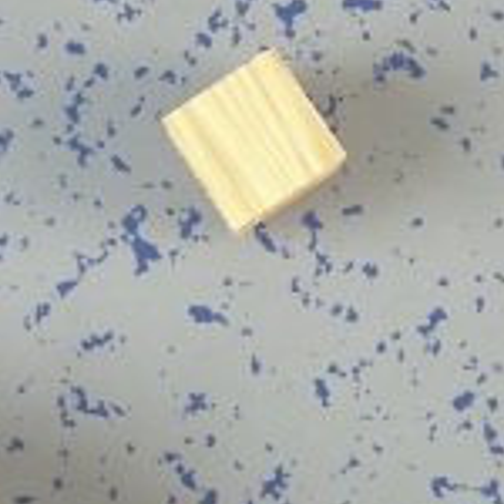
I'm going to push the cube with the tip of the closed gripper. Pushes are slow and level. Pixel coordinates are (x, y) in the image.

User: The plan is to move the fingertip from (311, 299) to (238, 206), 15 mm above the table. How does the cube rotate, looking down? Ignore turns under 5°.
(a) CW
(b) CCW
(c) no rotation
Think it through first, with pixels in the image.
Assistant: In the image, it goes mostly up.
The center of mass is at (254, 146).
The push's line passes left of the center of mass.
Pushing up, left of the center of mass, turns it clockwise.
Answer: a
